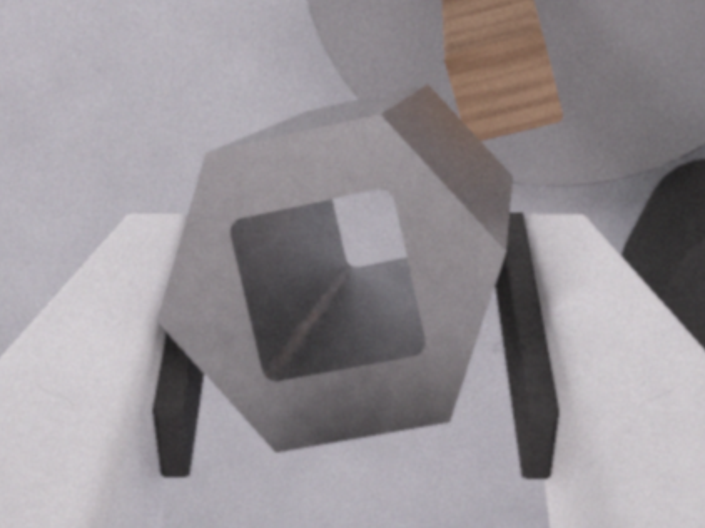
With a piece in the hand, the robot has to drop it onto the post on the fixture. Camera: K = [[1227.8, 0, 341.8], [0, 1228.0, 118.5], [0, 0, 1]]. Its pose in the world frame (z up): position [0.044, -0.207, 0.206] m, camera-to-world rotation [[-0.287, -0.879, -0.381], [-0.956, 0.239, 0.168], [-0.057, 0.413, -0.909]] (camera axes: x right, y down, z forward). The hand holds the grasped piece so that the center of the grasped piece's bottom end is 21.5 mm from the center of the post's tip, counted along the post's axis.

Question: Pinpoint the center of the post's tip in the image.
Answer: (504, 89)

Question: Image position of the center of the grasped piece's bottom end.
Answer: (391, 201)

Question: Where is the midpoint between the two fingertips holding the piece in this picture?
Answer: (355, 241)

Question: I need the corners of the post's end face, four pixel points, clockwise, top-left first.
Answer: (442, 56), (542, 31), (564, 121), (467, 144)

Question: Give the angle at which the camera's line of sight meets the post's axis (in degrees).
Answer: 23

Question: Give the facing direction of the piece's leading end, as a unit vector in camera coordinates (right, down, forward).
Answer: [0.15, -0.08, 0.99]

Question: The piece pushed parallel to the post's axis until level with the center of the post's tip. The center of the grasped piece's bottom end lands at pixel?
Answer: (395, 122)

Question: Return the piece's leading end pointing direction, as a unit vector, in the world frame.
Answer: [-0.35, 0.00, -0.94]

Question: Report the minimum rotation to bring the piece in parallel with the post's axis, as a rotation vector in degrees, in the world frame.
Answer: [0, -20, 0]

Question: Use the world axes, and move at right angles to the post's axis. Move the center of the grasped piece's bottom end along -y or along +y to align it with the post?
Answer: -y

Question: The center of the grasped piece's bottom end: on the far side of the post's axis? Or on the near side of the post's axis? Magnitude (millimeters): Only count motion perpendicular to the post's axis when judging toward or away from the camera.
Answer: 4 mm to the far side

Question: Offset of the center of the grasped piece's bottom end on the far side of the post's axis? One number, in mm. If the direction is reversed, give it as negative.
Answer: 4

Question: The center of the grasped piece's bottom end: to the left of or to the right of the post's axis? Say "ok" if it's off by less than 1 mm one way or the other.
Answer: left

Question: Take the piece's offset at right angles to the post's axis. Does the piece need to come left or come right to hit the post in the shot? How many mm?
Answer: Right, 14 mm

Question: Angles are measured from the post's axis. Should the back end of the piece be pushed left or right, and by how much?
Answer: Right, 4°

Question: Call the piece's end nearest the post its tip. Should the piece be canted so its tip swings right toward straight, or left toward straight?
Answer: Left

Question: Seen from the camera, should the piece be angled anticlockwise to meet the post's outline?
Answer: Yes

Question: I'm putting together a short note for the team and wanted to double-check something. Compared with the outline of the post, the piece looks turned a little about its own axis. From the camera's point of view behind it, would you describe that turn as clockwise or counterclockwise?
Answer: Clockwise

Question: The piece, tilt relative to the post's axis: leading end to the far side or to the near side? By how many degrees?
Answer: 20° to the far side

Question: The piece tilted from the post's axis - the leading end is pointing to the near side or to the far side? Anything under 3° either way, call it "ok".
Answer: far side
